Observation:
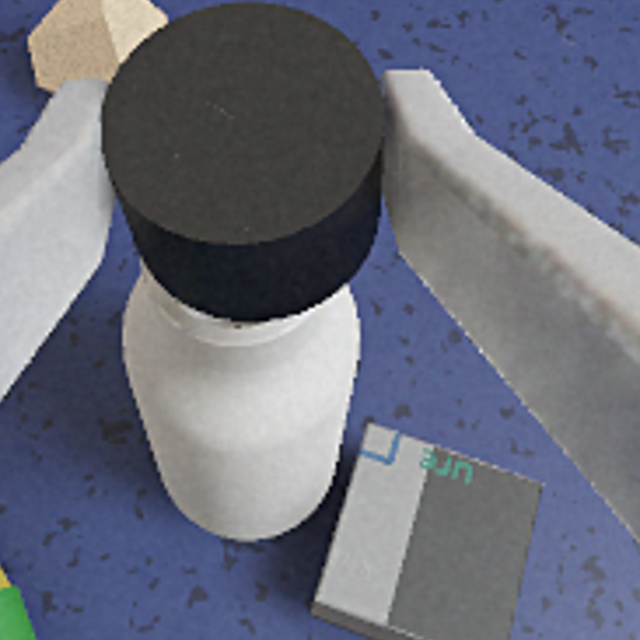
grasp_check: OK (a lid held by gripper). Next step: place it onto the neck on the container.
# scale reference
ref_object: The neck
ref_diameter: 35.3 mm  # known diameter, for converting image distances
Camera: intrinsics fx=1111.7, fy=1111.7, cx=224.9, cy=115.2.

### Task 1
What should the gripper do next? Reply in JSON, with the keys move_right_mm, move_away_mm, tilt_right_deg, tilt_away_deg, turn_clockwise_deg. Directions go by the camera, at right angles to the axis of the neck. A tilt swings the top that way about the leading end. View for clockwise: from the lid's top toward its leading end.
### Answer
{"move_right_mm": -3.5, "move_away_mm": 2.4, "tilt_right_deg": 4, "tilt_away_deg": -1, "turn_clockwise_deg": 0}

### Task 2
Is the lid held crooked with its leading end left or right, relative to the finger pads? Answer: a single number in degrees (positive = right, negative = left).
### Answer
4
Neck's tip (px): (236, 252)
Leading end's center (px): (254, 205)
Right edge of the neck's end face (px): (328, 249)
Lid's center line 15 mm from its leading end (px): (247, 159)
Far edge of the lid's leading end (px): (250, 101)
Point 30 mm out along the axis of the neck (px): (231, 174)
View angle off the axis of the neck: 24 degrees
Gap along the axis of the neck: 23.4 mm
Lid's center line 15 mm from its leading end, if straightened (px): (254, 161)
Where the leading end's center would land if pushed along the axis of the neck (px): (256, 264)
